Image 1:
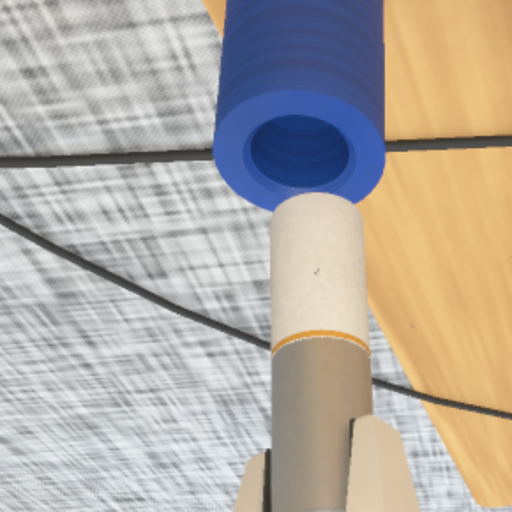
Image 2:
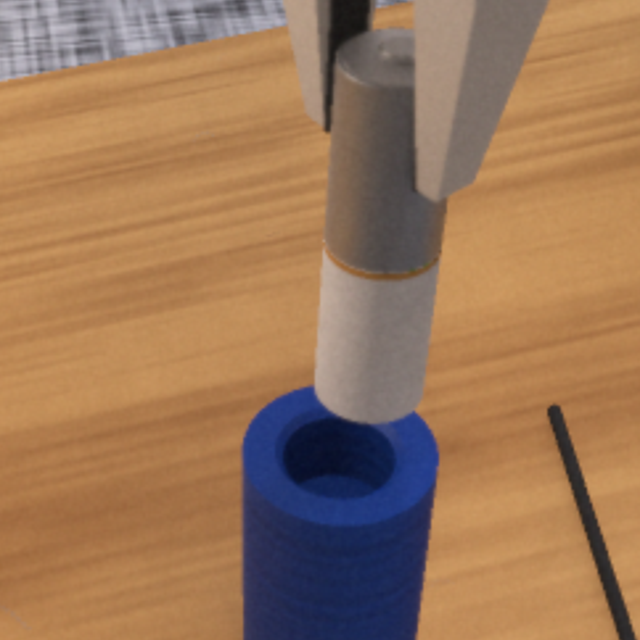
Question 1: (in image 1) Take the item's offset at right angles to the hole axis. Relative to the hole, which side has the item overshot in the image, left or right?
Right
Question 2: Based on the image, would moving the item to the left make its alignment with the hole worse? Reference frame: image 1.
No
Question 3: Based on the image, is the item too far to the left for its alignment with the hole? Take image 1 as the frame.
No
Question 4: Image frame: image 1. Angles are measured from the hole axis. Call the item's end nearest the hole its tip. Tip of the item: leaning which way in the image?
Left
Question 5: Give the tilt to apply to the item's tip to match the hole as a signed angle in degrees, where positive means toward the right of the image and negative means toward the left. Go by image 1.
+3°
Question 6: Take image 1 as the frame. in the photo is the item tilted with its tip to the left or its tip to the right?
left
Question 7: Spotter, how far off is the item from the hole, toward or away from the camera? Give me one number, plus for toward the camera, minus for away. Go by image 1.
-3 mm
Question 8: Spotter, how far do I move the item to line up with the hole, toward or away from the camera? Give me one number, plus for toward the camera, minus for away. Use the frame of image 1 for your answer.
+3 mm
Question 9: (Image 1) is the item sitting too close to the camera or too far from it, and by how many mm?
too far from the camera, 3 mm
